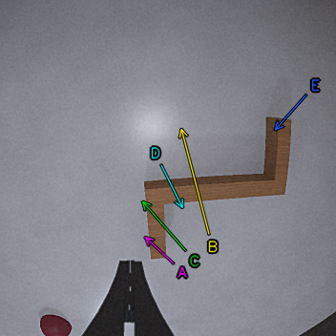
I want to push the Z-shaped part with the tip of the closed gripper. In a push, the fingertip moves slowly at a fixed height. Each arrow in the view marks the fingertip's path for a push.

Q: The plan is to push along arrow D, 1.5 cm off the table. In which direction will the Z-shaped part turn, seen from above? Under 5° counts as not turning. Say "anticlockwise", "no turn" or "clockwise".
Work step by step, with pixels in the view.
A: The push goes from [161, 165] to [182, 207].
In the view, it goes mostly down.
The center of mass is at [219, 187].
The push's line passes left of the center of mass.
Pushing down, left of the center of mass, turns it counterclockwise.
Answer: anticlockwise
